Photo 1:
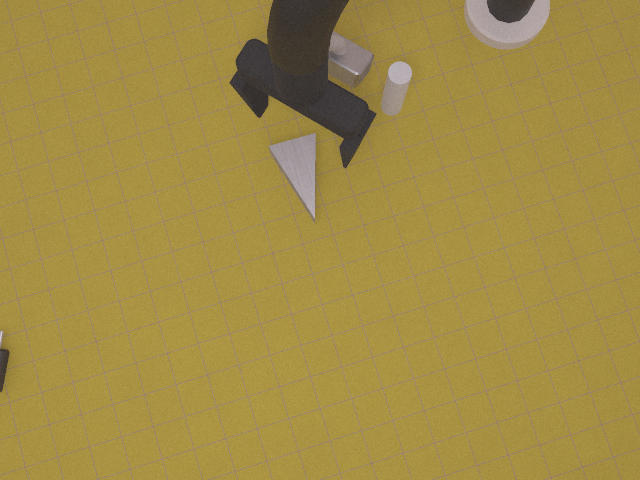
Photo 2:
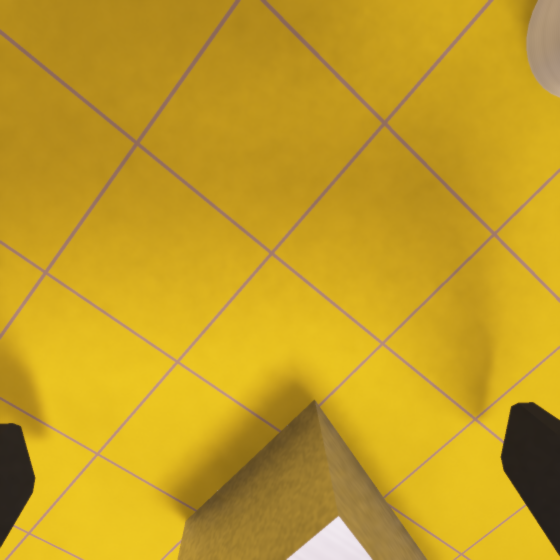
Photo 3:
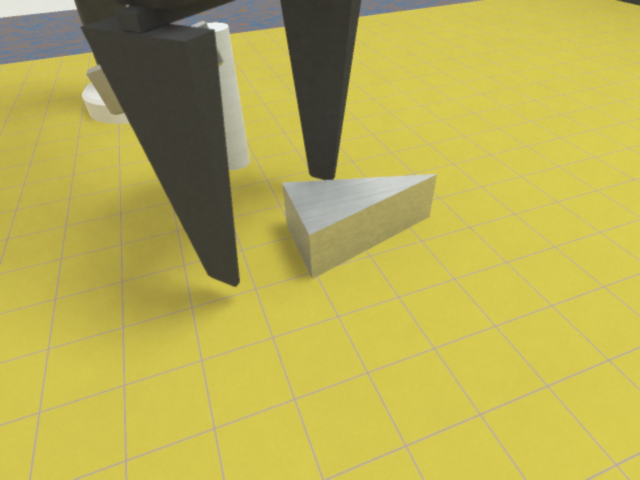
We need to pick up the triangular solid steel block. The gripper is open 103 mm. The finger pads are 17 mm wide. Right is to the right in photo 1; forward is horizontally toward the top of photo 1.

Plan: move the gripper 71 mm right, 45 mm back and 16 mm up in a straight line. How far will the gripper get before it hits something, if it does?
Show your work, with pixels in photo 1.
Path of the gripper's tip: [305, 136] to [374, 173]
Height above the table: 10 mm to 27 mm
After 19 mm, the body of the gripper hits the cylinder at [388, 70].
Answer: About 19 mm
